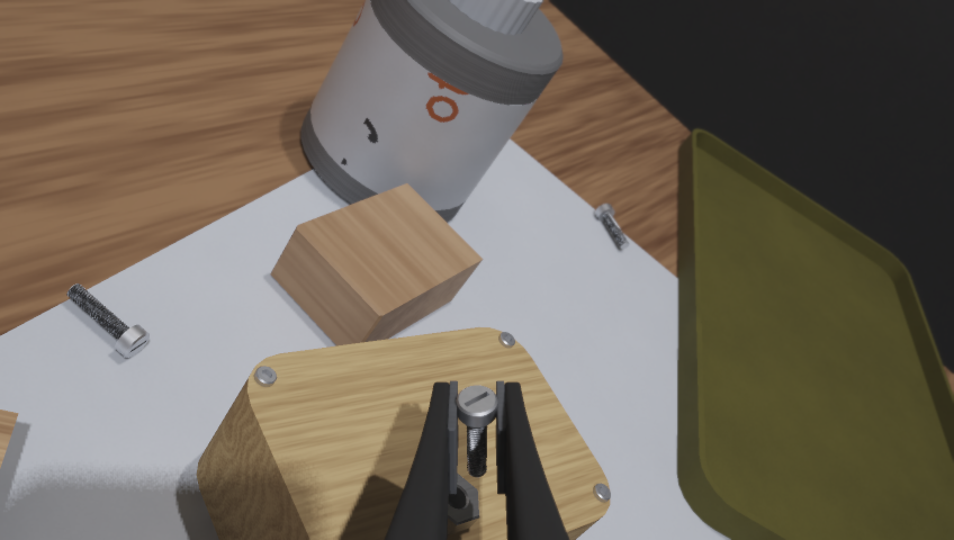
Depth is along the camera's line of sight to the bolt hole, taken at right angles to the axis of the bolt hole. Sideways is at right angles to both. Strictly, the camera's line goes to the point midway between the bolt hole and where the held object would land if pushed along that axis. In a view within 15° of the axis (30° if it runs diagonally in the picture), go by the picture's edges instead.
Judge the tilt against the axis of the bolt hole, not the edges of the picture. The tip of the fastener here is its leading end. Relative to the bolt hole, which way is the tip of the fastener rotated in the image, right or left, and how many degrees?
Right, 25 degrees
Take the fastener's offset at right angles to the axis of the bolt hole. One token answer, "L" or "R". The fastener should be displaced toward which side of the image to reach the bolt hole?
R
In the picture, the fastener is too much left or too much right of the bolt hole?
Too much left
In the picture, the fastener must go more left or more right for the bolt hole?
More right
